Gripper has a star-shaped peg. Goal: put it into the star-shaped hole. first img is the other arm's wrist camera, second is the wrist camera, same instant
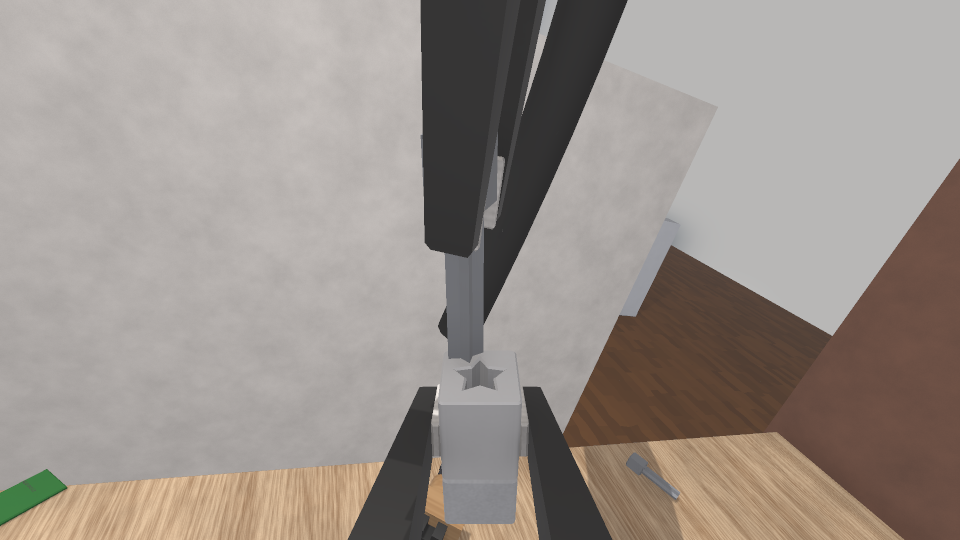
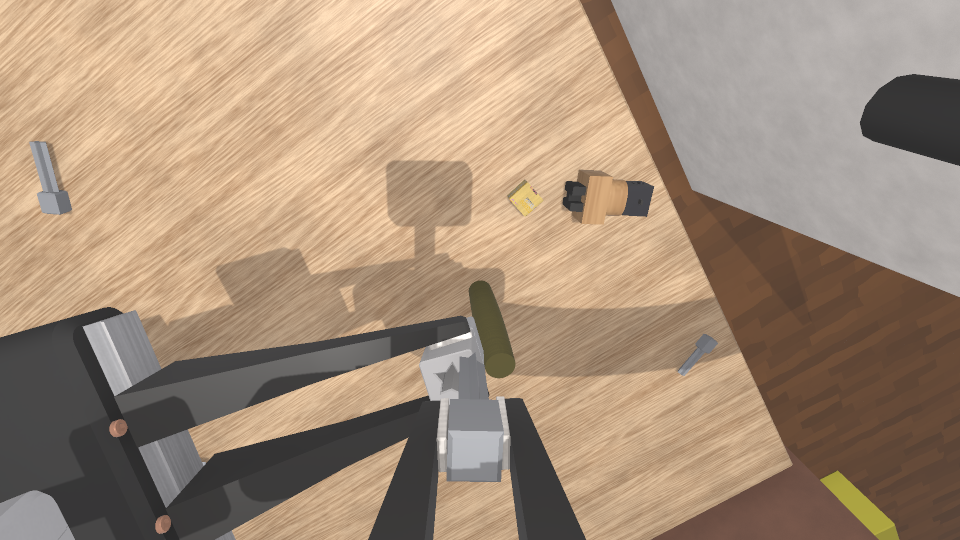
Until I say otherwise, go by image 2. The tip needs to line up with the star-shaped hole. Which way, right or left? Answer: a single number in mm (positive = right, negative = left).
-5.4
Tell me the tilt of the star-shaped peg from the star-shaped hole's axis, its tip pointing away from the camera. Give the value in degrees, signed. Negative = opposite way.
1
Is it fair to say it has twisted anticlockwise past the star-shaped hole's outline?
No
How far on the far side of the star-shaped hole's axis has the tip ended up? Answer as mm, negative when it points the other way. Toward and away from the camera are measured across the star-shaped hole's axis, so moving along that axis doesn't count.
-6.1
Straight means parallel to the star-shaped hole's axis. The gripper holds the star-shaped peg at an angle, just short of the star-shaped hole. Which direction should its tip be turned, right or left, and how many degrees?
Right, 2 degrees
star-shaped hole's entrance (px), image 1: [479, 374]
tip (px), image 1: [464, 352]
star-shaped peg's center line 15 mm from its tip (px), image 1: [463, 294]
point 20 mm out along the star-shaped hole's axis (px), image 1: [479, 293]
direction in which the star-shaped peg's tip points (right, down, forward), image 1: [0.00, 0.92, 0.39]
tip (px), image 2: [470, 364]
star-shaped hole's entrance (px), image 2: [451, 380]
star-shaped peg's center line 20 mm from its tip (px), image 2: [471, 392]
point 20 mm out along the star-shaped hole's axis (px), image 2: [446, 411]
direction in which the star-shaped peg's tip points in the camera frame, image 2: [-0.04, -0.16, 0.99]
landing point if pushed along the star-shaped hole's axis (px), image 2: [470, 364]
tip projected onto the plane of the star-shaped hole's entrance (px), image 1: [464, 353]
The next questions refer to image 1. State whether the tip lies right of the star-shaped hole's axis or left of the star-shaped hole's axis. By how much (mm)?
3.5 mm left
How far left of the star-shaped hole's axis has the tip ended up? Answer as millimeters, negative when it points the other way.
3.5
